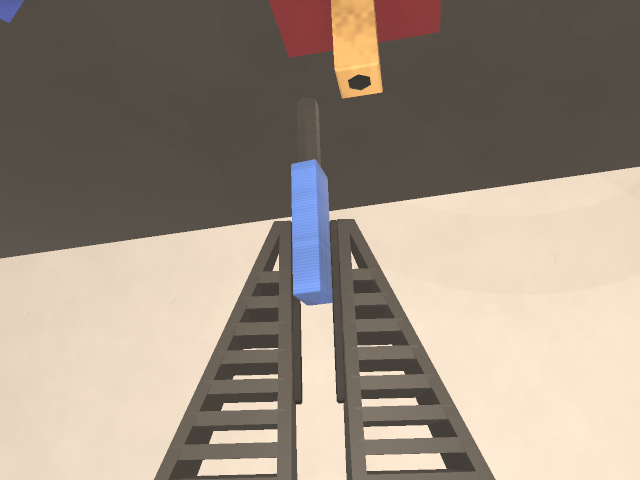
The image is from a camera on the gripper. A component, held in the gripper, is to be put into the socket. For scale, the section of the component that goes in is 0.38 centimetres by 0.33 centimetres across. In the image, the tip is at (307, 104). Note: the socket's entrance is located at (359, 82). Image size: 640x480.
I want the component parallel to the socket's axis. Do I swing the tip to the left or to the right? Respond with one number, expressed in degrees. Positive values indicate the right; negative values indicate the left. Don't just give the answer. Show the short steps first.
Tip at (307, 104)
30 mm back along its center line: (312, 266)
If it were straight, that would be at (312, 266)
The difference has a component of 0.3 px to the right
At about 6.54 px/mm, that's 0.3 / 6.54 = 0.0 mm
Its tail end leans asin(0.0 / 30) = 0° that way
So: 0
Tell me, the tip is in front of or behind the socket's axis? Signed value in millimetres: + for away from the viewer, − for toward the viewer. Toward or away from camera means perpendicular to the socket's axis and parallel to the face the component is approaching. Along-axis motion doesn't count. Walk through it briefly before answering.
Tip at (307, 104), socket at (359, 82)
Gap along the axis ≈ 7.6 mm
Pushed straight in, it lands at (306, 69)
Its miss has a component of 17.1 px toward the viewer
Scale that way ≈ 3.66 px/mm
Offset = 17.1 / 3.66 = 4.7 mm
So: -4.7
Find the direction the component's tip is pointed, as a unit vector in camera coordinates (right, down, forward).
[-0.03, -0.93, 0.38]
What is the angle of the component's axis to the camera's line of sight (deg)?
53°
